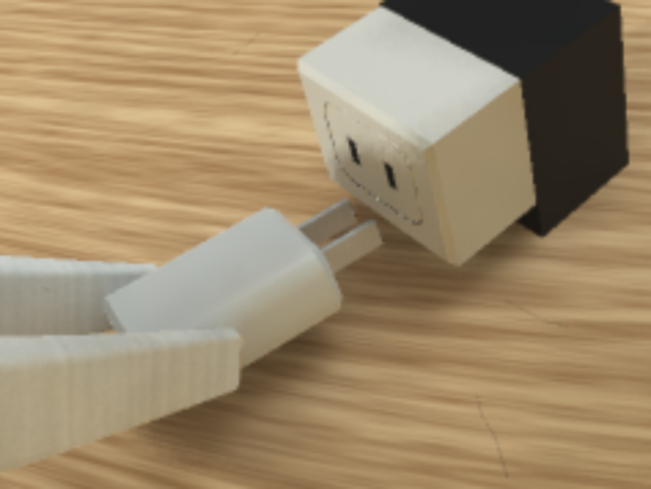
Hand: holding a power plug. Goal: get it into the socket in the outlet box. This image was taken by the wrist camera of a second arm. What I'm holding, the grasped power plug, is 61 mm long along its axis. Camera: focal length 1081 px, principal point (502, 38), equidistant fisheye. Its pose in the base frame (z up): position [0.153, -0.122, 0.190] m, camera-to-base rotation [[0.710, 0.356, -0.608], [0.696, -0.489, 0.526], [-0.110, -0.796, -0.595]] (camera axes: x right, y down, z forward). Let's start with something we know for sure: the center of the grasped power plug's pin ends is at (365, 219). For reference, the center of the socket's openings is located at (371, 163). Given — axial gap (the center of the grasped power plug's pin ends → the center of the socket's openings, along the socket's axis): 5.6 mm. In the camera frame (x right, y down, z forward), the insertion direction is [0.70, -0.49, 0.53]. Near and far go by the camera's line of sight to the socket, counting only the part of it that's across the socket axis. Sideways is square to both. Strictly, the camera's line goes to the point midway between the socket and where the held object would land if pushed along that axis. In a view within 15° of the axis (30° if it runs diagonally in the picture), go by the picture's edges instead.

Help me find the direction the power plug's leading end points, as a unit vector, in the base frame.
[0.14, 0.99, 0.00]
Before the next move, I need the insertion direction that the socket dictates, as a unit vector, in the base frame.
[0.00, 1.00, 0.00]
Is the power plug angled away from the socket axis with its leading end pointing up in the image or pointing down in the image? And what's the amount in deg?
Down, 6 degrees
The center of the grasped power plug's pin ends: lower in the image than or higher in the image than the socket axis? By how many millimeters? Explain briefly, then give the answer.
Leading end at (365, 219), socket at (371, 163)
Gap along the axis ≈ 5.6 mm
Pushed straight in, it lands at (383, 206)
Its miss has a component of 41.1 px down in the image
Scale that way ≈ 4.47 px/mm
Offset = 41.1 / 4.47 = 9.2 mm
=> Lower, 9.2 mm
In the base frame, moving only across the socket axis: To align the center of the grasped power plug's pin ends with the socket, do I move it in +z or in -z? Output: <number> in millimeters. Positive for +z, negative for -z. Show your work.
Move down in the image ≈ -9.2 mm, along [0.73, 0.00, -0.68]
Move away from the camera ≈ -9.4 mm, along [-0.68, 0.00, -0.73]
z: -9.2 × -0.68 + -9.4 × -0.73 = 13.1 mm
=> +13.1
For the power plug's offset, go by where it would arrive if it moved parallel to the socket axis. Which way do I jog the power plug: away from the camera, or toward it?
toward
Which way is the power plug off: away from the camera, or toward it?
away
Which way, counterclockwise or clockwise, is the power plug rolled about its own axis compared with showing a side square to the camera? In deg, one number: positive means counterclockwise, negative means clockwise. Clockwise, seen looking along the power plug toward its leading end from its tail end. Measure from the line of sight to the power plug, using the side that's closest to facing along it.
-34
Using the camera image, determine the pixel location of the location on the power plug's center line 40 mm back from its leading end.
(213, 308)
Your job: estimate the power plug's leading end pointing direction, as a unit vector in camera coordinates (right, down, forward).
[0.79, -0.43, 0.44]
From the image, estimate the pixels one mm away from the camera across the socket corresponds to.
1.7
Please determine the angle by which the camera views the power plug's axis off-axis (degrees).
75 degrees
